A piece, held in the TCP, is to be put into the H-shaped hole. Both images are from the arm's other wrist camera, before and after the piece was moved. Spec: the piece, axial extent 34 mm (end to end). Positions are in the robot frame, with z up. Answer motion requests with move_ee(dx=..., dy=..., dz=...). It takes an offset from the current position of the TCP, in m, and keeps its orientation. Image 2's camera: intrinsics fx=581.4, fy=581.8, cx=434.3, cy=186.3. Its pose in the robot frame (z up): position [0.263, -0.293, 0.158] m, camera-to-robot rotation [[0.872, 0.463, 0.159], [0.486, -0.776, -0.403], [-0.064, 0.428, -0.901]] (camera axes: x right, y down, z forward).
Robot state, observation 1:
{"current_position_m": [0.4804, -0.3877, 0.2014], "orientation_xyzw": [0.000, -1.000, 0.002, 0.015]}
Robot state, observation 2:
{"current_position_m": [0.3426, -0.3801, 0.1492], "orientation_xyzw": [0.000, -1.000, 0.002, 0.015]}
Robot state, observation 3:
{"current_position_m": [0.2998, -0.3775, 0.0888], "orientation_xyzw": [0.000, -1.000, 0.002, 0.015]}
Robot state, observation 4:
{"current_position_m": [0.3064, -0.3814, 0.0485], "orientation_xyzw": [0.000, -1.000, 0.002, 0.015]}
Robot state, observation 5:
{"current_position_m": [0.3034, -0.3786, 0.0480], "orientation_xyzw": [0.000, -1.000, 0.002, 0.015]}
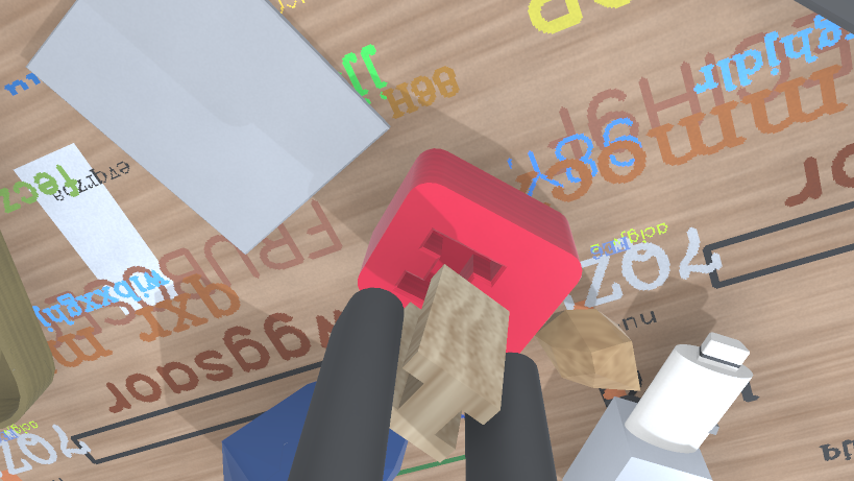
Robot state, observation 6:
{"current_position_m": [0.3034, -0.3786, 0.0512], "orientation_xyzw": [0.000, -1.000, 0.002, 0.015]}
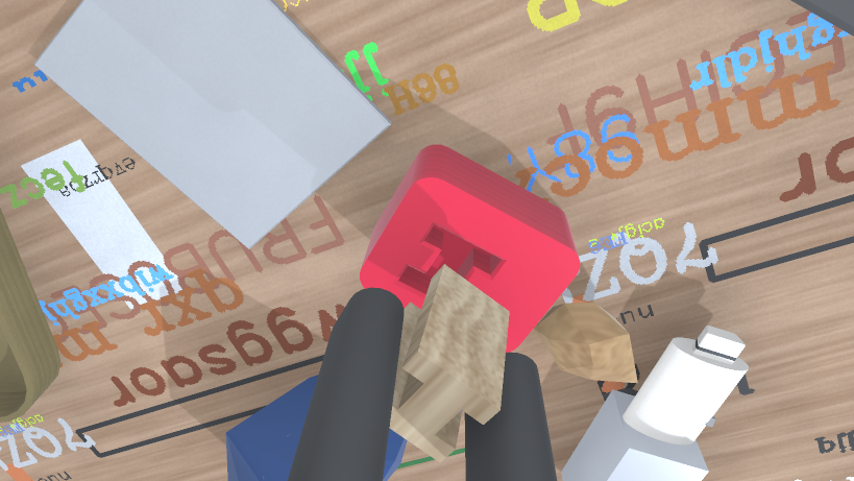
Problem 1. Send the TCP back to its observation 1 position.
move_ee(dx=0.1770, dy=-0.0091, dz=0.1502)

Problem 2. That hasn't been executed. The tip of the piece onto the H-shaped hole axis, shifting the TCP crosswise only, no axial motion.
move_ee(dx=-0.0035, dy=0.0031, dz=0.0000)
